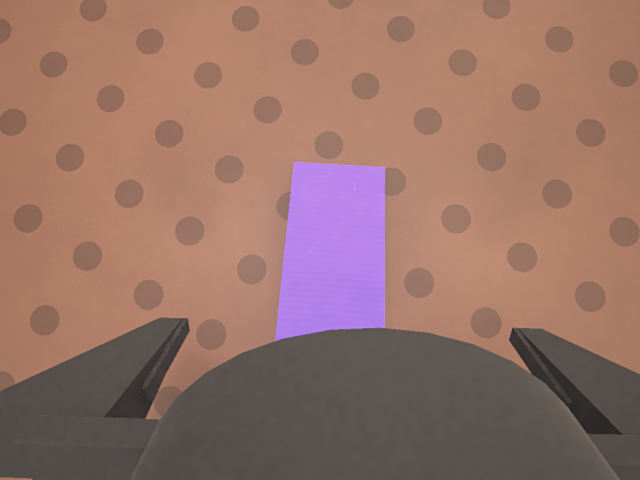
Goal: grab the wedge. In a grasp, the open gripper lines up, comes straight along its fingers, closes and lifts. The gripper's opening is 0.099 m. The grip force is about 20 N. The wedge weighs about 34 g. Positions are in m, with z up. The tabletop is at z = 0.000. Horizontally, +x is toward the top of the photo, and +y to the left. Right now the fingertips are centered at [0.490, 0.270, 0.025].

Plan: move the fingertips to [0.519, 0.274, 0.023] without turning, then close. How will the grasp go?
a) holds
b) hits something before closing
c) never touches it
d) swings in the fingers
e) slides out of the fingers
c

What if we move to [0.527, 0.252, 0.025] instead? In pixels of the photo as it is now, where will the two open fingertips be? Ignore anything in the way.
[249, 206] and [560, 213]

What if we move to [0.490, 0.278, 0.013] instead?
[180, 319] and [468, 327]
